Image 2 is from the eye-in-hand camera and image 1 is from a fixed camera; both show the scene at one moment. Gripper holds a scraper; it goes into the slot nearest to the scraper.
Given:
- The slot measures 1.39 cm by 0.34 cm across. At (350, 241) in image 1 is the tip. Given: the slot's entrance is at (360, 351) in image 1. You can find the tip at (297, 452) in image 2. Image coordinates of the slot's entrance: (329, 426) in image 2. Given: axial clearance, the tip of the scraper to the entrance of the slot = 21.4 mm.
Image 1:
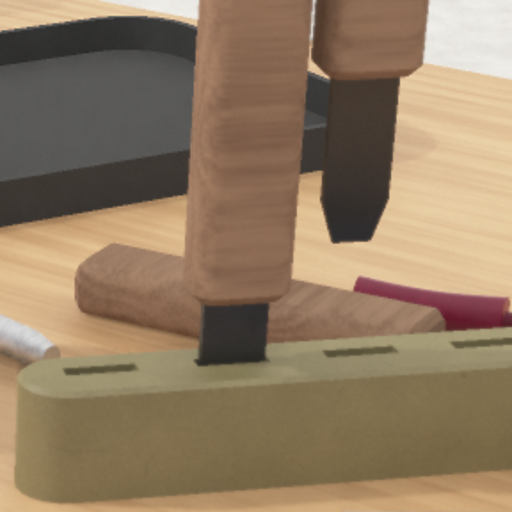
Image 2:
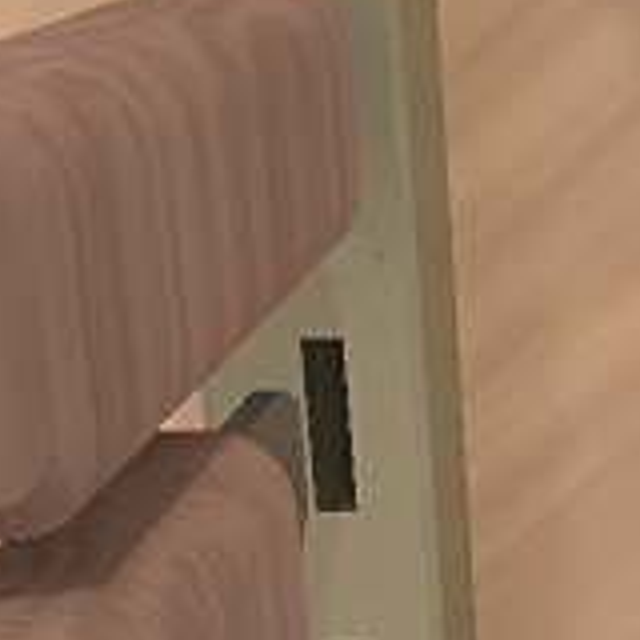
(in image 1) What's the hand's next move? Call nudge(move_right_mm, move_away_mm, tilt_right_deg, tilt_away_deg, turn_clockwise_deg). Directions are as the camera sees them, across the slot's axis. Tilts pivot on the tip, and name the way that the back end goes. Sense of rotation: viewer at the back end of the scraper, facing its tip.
nudge(3.5, -0.3, 0, 0, 0)
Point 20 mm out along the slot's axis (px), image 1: (369, 250)
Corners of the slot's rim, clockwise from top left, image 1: (321, 350), (392, 345), (398, 352), (327, 357)
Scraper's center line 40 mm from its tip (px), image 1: (369, 27)
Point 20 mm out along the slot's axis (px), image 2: (283, 490)
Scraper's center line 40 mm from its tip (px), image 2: (174, 619)
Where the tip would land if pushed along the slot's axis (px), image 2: (345, 387)
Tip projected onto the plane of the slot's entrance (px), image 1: (341, 349)
